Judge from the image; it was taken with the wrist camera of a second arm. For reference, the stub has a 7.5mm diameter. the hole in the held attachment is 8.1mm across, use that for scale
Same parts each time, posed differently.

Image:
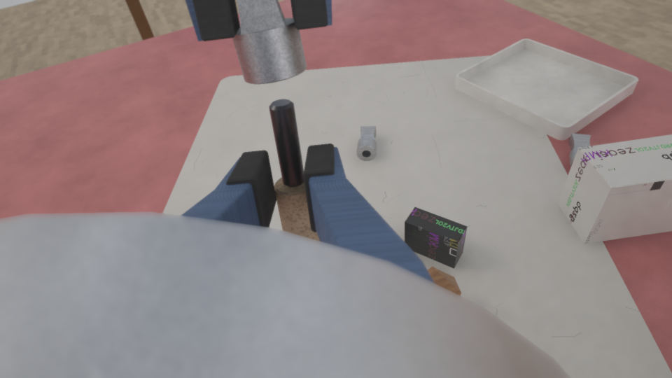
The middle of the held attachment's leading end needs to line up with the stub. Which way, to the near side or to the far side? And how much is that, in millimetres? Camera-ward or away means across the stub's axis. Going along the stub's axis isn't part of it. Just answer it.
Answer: 1 mm to the far side
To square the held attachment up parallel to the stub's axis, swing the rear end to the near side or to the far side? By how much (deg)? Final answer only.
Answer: 3.3° to the near side
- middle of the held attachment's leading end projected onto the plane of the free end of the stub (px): (281, 104)

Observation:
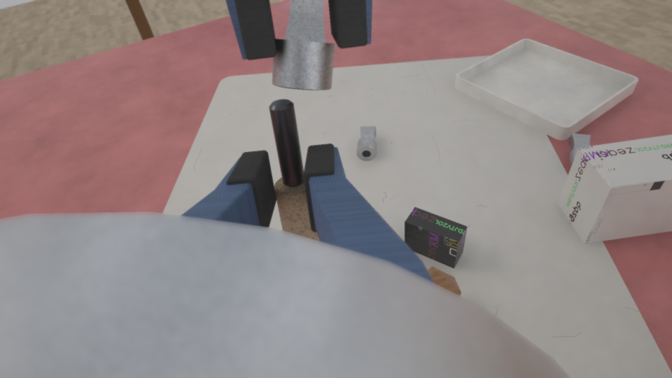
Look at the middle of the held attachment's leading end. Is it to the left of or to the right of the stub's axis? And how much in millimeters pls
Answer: 7 mm right
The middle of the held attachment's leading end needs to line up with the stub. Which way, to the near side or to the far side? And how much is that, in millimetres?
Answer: 4 mm to the near side
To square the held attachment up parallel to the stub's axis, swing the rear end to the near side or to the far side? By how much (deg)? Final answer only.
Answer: 12.3° to the near side
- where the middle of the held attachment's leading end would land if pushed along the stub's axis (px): (303, 94)

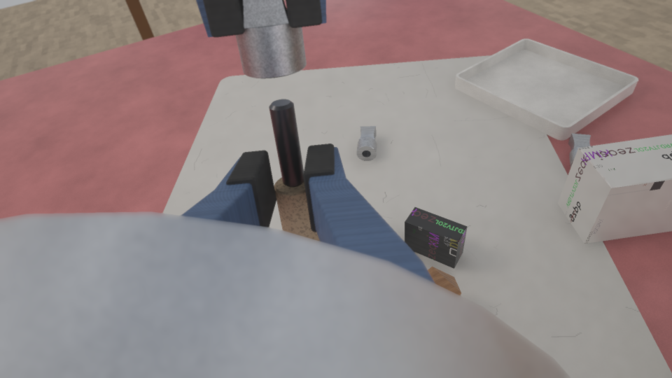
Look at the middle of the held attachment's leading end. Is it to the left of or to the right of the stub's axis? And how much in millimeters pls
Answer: 0 mm
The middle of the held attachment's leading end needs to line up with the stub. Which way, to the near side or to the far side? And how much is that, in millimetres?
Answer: 0 mm
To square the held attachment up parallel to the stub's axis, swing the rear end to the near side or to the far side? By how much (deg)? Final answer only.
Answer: 0.0°
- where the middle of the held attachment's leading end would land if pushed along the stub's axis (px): (280, 102)

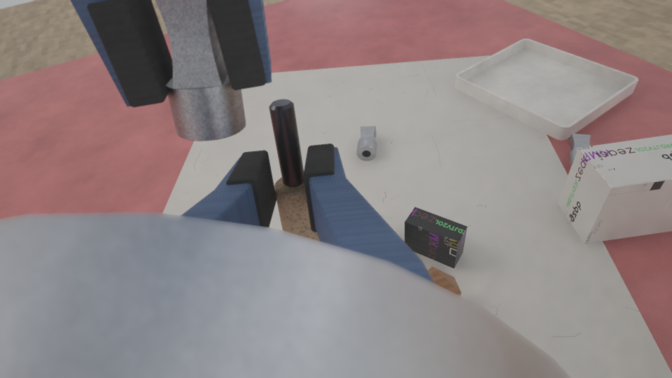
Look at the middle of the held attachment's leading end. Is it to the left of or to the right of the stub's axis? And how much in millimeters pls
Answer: 20 mm left
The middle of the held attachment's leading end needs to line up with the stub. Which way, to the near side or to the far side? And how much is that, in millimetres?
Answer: 12 mm to the far side
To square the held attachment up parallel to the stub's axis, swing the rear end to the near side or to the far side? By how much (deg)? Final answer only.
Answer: 2.5° to the near side
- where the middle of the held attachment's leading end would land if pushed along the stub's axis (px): (212, 131)

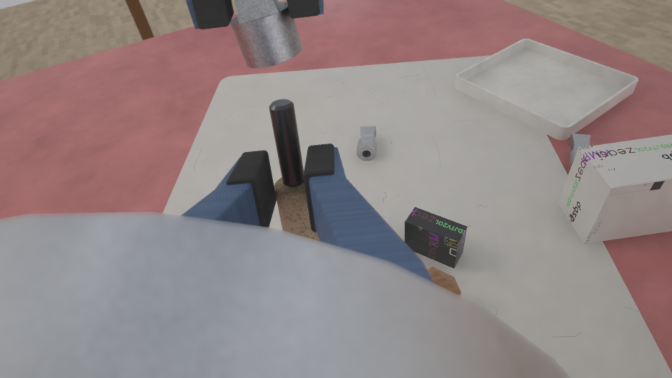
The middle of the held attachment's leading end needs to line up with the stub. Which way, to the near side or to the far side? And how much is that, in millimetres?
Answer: 10 mm to the near side
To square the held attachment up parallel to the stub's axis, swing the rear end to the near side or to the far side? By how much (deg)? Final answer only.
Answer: 1.0° to the far side
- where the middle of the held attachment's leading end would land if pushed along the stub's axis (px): (280, 90)
